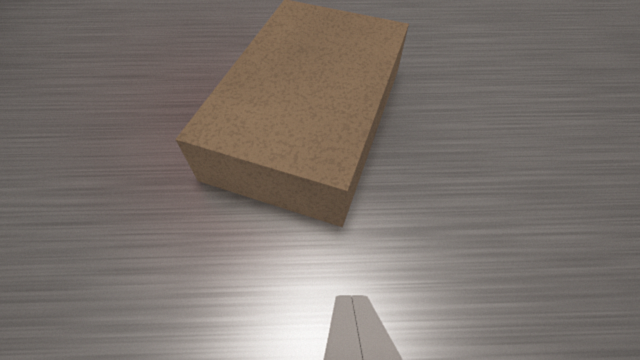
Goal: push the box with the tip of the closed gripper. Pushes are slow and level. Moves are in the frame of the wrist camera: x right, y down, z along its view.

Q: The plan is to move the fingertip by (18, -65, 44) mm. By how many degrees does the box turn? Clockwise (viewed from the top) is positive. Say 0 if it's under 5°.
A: 0

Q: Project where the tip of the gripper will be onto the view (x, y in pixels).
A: (383, 120)

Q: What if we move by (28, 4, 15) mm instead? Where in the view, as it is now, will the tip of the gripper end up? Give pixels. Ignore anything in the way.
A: (424, 297)

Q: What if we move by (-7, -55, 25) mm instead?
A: (326, 136)
